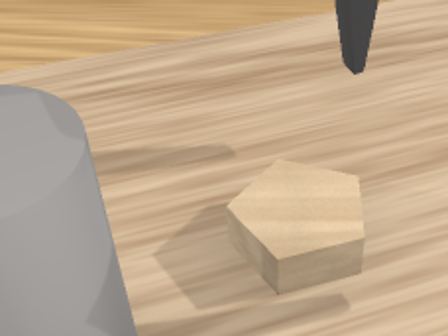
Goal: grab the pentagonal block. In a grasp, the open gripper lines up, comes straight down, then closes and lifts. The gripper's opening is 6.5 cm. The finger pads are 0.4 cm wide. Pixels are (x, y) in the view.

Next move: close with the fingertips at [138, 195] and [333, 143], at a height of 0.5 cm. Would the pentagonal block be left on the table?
Yes.
